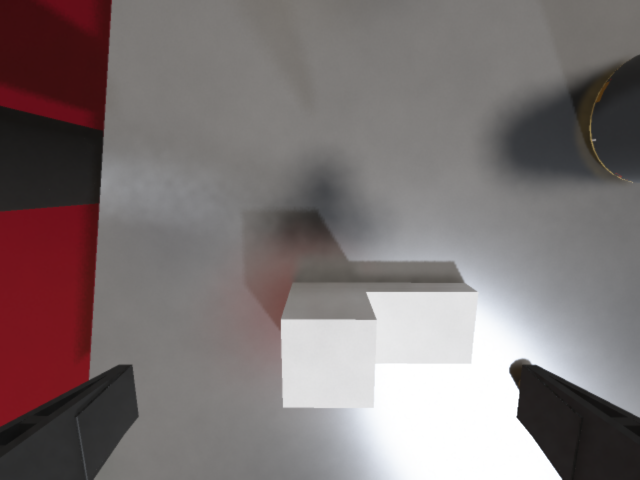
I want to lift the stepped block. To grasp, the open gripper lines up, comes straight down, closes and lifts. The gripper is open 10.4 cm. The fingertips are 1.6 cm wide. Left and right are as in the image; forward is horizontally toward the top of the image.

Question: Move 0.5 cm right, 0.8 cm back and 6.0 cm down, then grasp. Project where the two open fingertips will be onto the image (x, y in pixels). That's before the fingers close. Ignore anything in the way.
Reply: (224, 322) and (447, 321)

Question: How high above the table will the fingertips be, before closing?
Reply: 5.9 cm

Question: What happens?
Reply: The fingers miss it, and close on air.

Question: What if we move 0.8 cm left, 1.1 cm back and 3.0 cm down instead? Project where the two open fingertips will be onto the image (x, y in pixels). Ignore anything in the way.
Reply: (164, 363) and (442, 363)

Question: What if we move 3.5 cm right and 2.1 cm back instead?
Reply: (266, 459) and (636, 461)

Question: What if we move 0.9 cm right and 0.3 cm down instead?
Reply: (176, 383) and (545, 383)

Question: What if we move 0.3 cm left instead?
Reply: (125, 390) and (507, 391)
